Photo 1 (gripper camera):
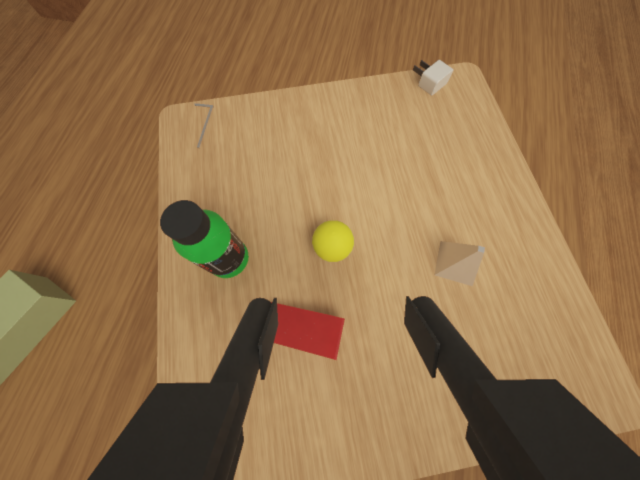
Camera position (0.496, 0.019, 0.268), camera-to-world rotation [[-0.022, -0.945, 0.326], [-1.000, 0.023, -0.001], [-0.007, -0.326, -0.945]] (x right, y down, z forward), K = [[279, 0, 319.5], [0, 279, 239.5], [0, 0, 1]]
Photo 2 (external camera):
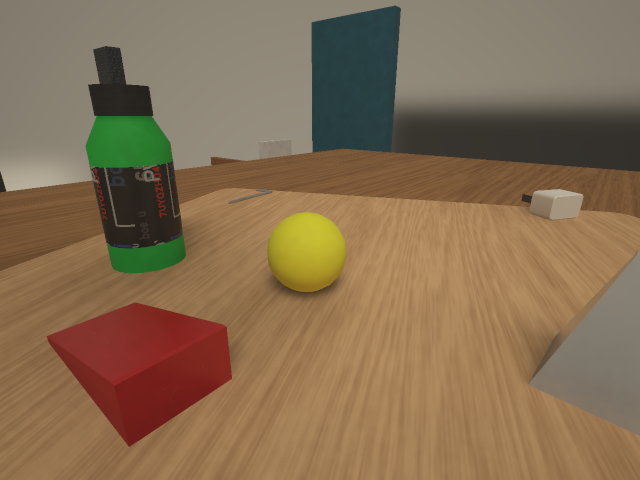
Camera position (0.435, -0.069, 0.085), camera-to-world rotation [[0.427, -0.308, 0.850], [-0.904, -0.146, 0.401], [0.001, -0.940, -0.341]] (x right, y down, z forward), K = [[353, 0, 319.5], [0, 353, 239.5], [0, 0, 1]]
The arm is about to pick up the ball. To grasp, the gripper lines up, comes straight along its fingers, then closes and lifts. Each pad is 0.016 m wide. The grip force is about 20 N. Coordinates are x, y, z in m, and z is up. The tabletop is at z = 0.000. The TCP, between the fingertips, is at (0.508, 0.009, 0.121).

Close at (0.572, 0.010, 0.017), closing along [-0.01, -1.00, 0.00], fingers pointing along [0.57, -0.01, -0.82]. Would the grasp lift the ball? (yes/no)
yes
